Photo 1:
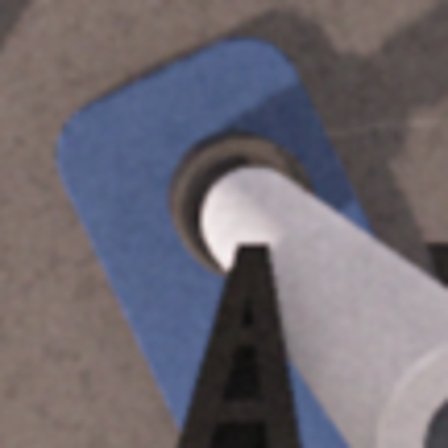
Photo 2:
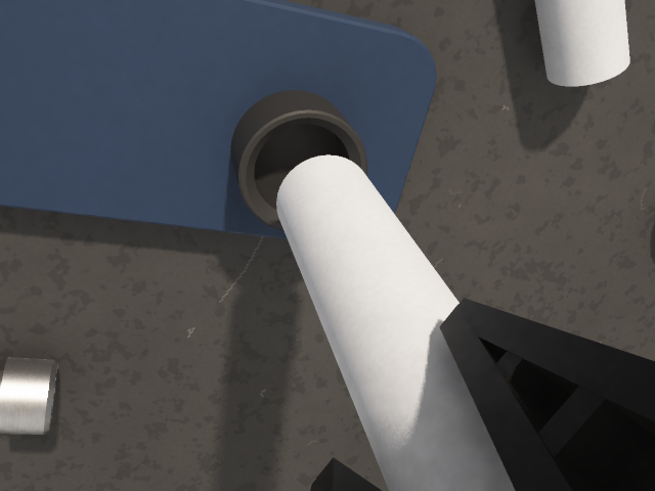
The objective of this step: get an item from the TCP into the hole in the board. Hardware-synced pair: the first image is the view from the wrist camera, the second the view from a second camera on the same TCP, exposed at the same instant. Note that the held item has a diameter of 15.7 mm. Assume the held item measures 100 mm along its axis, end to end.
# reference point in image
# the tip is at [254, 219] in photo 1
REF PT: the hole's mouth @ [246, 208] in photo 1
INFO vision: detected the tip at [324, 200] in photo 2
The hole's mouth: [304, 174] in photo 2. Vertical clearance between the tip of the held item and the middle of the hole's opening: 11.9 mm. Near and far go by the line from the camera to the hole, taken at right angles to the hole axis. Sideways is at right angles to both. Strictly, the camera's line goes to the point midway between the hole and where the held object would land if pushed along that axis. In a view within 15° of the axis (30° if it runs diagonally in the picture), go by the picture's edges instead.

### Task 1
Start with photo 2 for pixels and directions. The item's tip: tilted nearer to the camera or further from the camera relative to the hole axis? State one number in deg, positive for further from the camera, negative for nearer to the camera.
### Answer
0
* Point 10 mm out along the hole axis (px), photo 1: [257, 218]
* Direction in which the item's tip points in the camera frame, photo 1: [-0.09, 0.07, 0.99]
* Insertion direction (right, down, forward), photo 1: [-0.10, 0.07, 0.99]
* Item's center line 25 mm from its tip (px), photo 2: [368, 279]
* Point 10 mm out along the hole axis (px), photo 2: [317, 198]
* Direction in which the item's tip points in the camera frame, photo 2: [-0.24, -0.47, 0.85]
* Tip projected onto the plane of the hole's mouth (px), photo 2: [308, 172]
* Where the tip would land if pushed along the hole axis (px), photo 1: [241, 206]
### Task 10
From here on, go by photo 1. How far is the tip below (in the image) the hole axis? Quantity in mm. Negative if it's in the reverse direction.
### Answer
0
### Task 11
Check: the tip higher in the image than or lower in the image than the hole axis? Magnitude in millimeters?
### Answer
0 mm
